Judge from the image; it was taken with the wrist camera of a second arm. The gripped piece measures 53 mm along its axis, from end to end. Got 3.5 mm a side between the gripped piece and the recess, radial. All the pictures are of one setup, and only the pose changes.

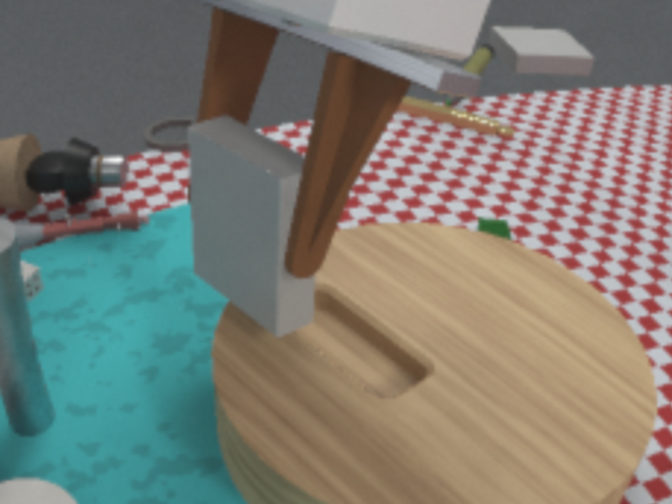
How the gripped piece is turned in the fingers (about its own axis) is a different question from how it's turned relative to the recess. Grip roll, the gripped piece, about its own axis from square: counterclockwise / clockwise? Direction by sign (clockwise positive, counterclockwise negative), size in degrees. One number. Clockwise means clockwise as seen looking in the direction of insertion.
0
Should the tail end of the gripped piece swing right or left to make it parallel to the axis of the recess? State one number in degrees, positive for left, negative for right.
1
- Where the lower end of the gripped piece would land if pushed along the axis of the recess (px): (251, 311)

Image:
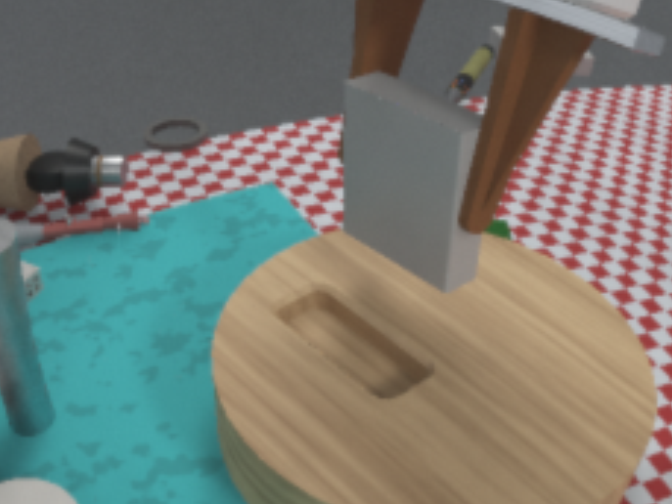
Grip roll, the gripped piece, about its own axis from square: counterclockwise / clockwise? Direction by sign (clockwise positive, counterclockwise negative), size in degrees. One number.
0
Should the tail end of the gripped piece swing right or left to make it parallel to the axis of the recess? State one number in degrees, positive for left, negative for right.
-3
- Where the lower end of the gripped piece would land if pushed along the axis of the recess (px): (400, 304)
